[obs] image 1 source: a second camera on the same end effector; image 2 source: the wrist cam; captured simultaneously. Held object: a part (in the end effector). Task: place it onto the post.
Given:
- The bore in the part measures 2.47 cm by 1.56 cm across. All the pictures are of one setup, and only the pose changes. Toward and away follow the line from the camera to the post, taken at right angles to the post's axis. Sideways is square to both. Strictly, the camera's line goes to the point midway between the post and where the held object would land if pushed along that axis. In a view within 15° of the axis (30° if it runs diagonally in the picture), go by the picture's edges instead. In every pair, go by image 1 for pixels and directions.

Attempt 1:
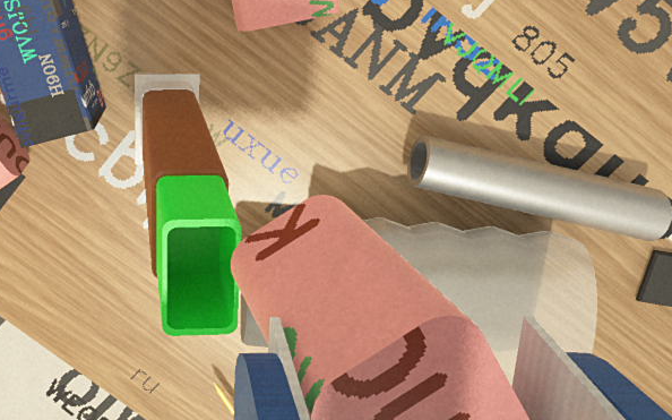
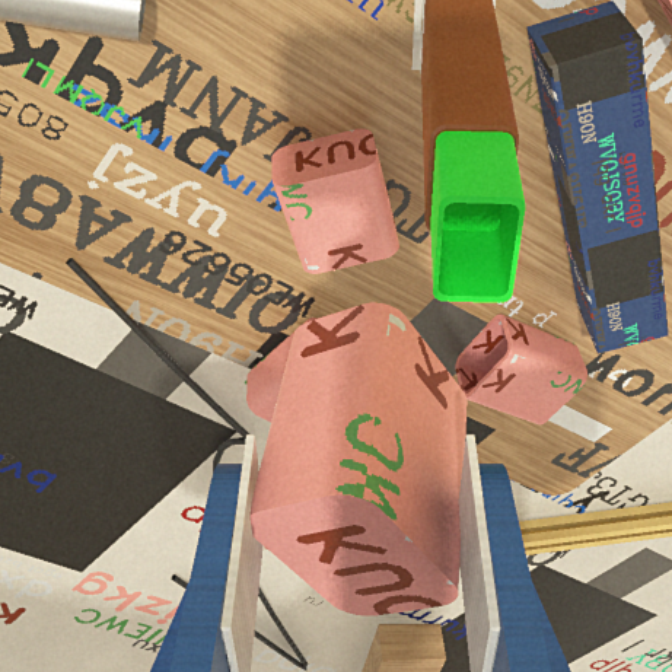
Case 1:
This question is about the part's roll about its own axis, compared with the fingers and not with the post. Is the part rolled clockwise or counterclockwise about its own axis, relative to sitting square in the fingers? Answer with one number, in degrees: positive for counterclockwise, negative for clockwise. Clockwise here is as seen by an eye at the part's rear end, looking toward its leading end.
31
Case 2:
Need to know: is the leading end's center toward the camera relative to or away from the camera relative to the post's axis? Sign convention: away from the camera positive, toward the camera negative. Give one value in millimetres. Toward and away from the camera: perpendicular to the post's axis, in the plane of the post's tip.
-3.2
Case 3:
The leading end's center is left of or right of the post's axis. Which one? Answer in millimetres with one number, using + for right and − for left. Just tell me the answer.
17.5
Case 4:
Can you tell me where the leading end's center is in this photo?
[320, 292]
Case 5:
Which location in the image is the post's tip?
[200, 278]
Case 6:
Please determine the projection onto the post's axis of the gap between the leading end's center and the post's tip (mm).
19.0

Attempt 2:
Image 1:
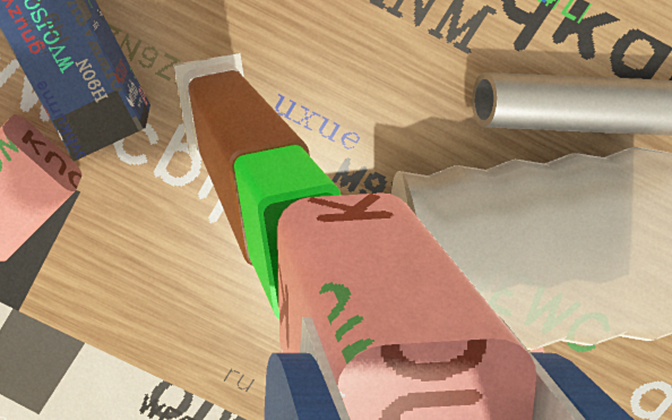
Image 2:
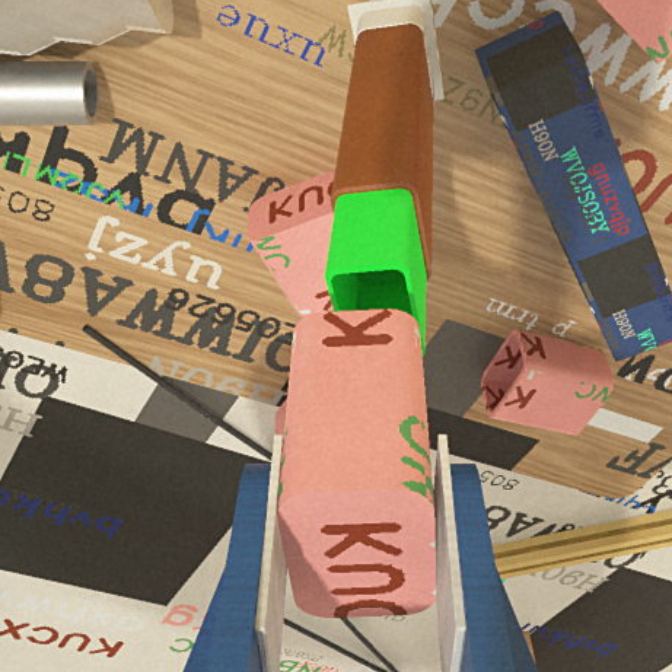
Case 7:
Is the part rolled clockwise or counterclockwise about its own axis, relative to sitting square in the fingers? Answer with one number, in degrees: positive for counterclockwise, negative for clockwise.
4
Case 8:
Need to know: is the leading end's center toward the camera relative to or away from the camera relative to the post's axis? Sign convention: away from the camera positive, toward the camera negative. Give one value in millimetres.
-0.4
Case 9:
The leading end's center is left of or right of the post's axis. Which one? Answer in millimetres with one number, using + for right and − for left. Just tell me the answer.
2.4
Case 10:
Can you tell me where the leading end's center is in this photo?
[343, 282]
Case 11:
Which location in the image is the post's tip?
[306, 253]
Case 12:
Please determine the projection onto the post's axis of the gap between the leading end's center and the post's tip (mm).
11.8

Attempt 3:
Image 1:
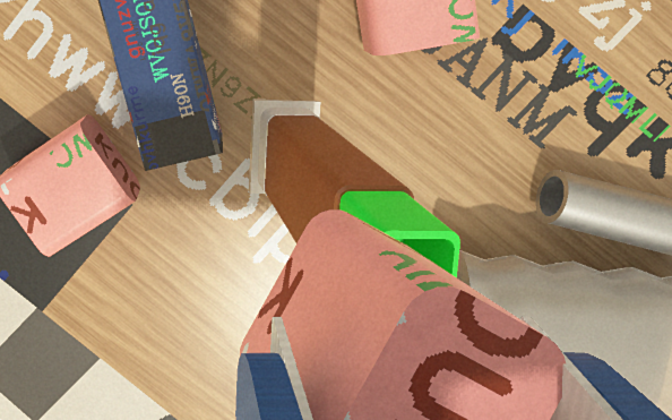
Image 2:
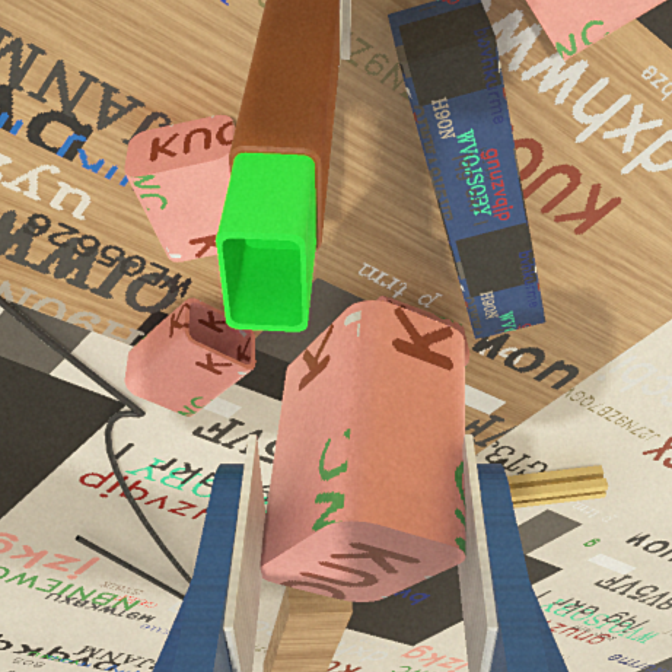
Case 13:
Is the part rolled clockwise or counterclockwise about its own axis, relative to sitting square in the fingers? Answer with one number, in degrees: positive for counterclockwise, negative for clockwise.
-29
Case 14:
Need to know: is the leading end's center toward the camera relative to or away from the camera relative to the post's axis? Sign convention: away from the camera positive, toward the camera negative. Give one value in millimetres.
-13.6
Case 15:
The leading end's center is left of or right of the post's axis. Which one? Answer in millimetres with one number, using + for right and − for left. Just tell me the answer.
-12.2
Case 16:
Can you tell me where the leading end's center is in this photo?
[329, 311]
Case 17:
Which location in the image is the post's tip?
[414, 296]
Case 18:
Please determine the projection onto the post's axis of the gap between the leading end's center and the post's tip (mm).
11.1

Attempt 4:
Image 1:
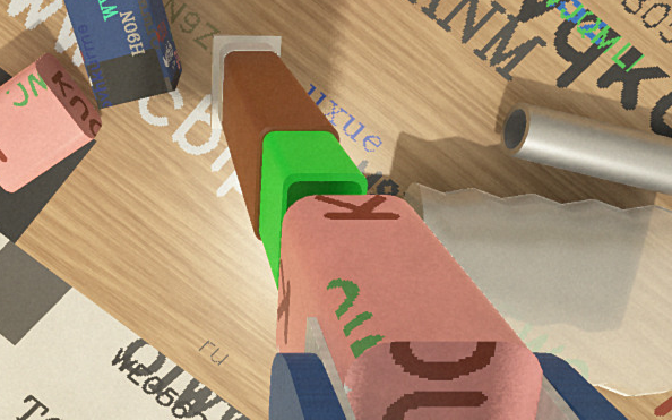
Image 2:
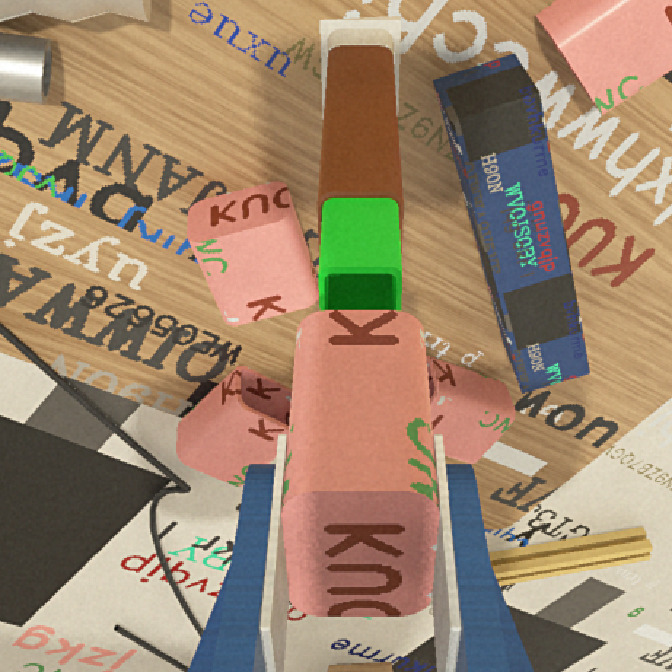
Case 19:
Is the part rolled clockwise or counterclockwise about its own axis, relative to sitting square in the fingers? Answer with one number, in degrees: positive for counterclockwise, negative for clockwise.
0
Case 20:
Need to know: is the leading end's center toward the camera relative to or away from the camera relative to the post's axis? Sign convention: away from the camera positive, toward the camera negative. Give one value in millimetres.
0.0
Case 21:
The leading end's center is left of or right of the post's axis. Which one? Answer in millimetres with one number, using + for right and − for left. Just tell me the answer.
0.0
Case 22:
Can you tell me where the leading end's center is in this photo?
[343, 282]
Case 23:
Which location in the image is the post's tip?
[321, 237]
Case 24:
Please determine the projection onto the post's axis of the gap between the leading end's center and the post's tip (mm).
13.2

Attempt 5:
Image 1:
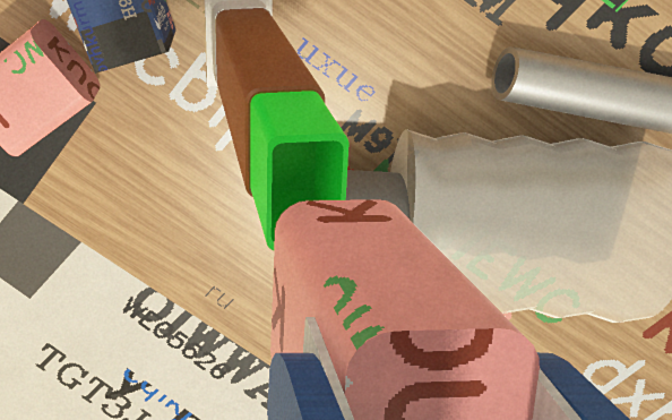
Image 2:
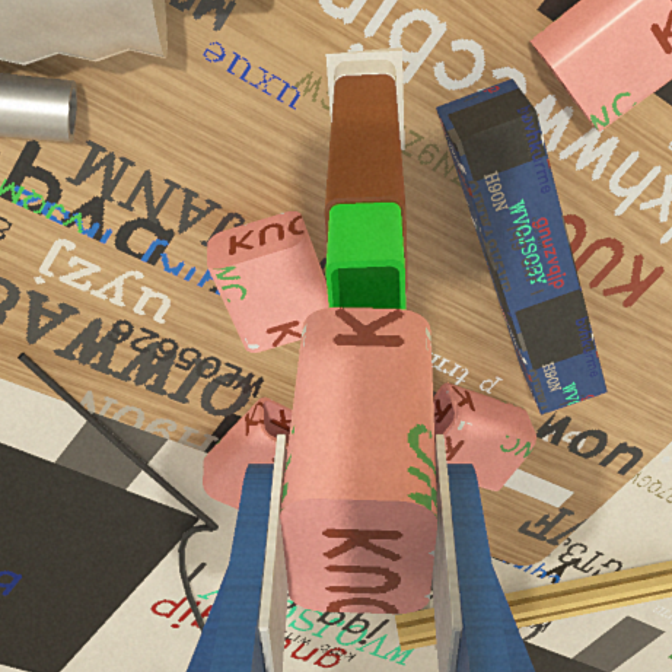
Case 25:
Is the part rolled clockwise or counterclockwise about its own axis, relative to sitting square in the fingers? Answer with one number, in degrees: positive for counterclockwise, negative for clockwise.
0
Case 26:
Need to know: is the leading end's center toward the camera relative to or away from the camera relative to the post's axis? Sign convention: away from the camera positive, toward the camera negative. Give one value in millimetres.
4.0
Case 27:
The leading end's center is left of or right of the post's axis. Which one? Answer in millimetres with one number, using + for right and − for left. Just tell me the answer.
-1.5
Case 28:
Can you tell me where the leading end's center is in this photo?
[336, 289]
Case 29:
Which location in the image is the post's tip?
[306, 194]
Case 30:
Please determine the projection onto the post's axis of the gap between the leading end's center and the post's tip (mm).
20.1
